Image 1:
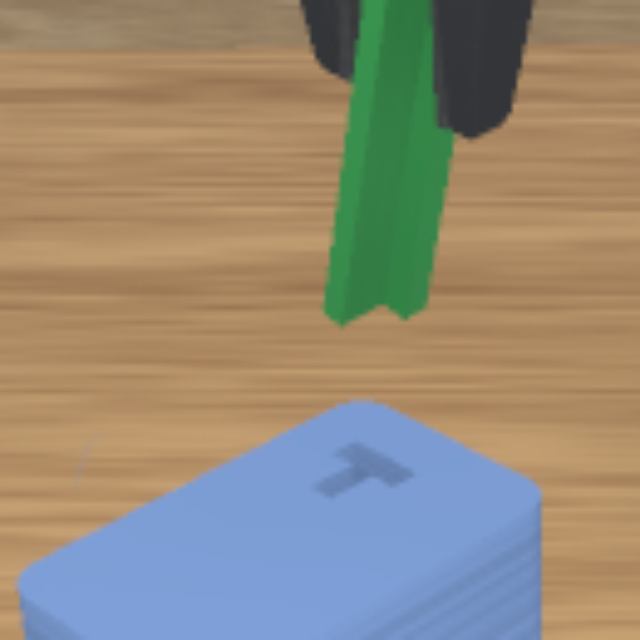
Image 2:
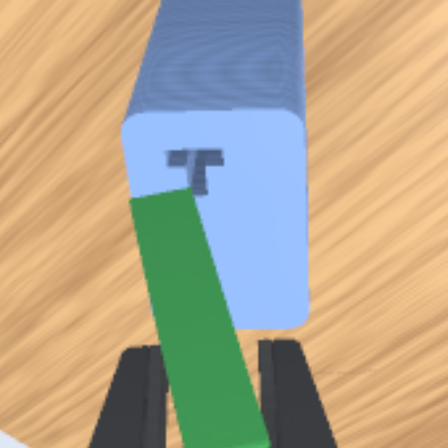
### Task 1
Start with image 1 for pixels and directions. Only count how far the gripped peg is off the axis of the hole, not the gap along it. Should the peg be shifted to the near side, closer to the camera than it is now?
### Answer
Yes
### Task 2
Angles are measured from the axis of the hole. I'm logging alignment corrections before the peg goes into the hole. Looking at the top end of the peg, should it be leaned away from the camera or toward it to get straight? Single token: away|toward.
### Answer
away
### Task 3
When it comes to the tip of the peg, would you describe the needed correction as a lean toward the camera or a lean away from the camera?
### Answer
Toward
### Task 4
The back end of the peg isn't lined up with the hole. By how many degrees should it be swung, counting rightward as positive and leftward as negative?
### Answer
-8°
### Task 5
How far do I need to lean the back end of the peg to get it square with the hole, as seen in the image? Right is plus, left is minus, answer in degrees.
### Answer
-8°
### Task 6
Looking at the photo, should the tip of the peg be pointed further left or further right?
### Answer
It should be pointed further right.
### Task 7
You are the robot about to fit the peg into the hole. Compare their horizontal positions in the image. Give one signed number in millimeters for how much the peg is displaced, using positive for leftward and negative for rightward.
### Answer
-2 mm
